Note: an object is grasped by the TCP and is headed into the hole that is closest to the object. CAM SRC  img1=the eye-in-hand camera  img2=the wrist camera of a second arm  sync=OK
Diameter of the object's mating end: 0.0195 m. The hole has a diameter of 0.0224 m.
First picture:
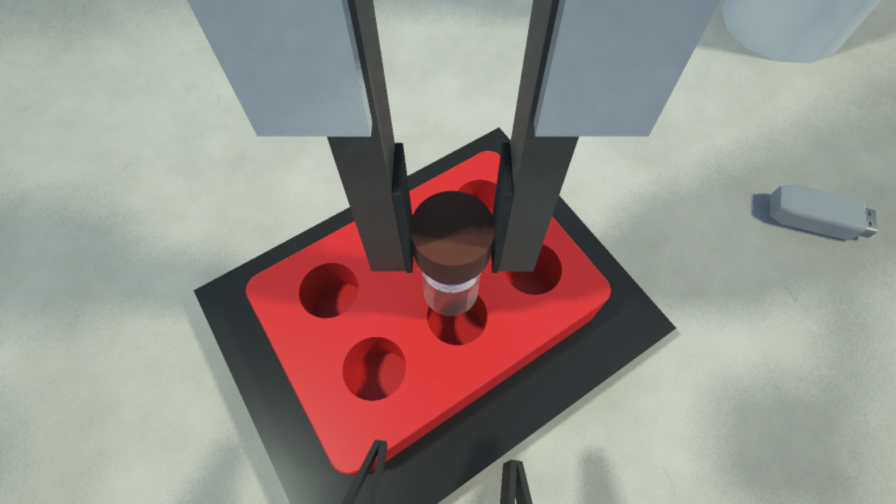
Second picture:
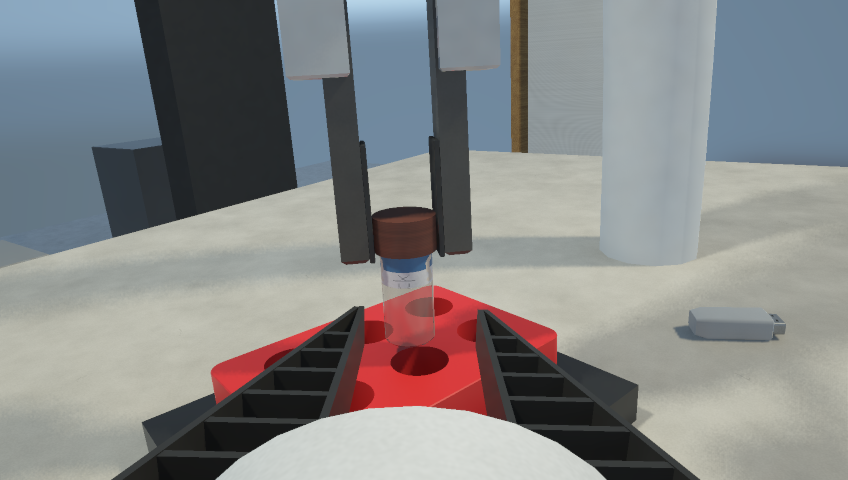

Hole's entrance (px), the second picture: [419, 360]
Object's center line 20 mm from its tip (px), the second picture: [407, 289]
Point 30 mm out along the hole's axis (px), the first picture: [458, 285]
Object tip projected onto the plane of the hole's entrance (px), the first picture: [450, 297]
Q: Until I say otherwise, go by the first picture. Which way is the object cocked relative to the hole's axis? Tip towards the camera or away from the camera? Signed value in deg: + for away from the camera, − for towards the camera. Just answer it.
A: 0
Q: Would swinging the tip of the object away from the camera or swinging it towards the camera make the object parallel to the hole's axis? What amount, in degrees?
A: 0°
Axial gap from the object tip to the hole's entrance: 6.9 mm
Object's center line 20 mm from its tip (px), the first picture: [451, 269]
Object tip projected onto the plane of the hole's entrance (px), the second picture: [411, 352]
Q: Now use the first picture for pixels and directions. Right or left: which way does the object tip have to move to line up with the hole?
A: Right
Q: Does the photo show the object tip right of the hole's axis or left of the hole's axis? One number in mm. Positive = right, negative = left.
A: -2.6
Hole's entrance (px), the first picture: [457, 315]
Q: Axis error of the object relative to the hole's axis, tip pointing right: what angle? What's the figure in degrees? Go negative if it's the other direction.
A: -1
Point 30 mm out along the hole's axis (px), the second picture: [414, 287]
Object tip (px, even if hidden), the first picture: [450, 291]
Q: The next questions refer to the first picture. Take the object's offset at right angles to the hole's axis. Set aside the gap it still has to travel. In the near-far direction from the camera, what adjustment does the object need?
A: Move it nearer the camera.
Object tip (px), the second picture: [410, 336]
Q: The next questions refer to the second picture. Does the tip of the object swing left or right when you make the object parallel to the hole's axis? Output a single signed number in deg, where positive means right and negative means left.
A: 1
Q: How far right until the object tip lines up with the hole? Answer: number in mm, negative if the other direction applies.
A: 3.0
